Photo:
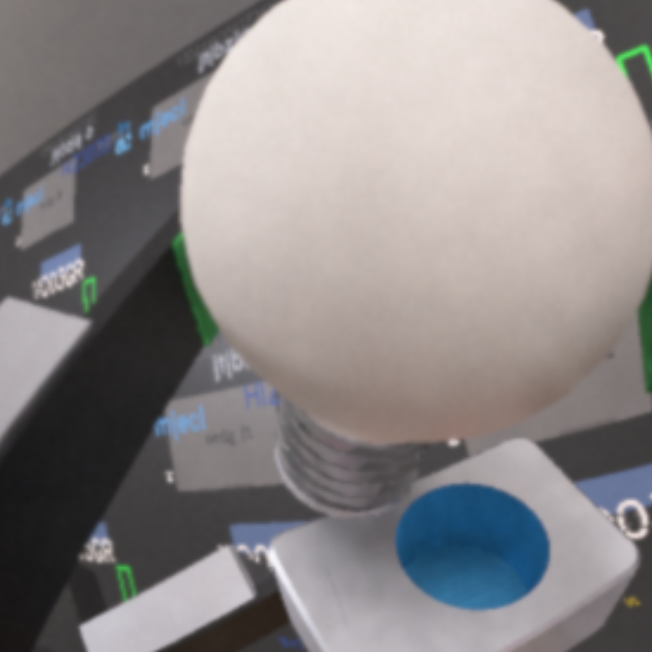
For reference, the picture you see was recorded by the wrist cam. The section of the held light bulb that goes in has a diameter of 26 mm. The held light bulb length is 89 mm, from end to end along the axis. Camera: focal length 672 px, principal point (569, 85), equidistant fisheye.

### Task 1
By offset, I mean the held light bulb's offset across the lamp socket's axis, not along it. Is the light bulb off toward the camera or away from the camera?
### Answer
away from the camera
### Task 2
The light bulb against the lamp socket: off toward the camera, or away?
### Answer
away
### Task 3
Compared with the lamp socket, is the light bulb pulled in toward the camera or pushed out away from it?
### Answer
Pushed out
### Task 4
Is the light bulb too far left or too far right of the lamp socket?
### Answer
left
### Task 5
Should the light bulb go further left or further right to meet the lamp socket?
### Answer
right
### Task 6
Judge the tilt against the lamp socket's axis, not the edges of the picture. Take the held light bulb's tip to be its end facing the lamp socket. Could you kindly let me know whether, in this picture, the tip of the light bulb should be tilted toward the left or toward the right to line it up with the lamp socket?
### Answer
The tip should be tilted toward the right.
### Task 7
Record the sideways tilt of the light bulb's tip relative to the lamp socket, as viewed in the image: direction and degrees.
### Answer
Left, 10°
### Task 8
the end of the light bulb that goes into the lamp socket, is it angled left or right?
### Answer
left
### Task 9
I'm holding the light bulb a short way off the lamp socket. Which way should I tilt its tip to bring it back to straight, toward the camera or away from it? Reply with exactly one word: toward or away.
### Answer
toward
